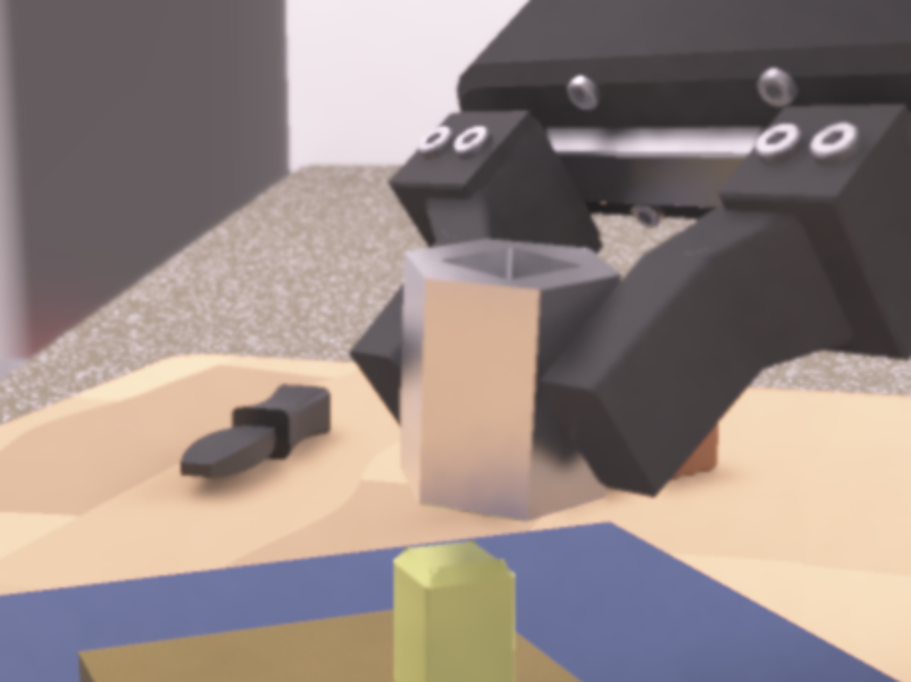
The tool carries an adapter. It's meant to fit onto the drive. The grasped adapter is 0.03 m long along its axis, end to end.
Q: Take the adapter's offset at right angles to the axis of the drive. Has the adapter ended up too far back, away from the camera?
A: Yes

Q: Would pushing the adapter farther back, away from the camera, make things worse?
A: Yes

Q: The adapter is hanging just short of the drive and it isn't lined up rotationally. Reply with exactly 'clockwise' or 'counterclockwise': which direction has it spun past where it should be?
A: counterclockwise

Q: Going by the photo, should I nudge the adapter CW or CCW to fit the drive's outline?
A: Nudge it 19° CW.

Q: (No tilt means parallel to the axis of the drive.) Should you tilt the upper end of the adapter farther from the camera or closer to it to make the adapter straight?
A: farther

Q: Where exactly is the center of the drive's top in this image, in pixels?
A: (453, 553)

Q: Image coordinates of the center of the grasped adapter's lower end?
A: (500, 482)

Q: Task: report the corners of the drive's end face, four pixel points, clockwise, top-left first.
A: (402, 547), (474, 538), (506, 560), (431, 570)

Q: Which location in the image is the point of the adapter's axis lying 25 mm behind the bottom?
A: (509, 298)

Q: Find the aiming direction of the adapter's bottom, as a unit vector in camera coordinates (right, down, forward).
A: [-0.02, 0.94, 0.34]

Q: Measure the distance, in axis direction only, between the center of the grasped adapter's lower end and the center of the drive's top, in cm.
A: 0.89 cm

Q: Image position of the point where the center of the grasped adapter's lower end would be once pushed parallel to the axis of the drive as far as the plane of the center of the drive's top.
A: (499, 547)

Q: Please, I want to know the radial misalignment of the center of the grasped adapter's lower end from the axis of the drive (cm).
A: 0.68 cm
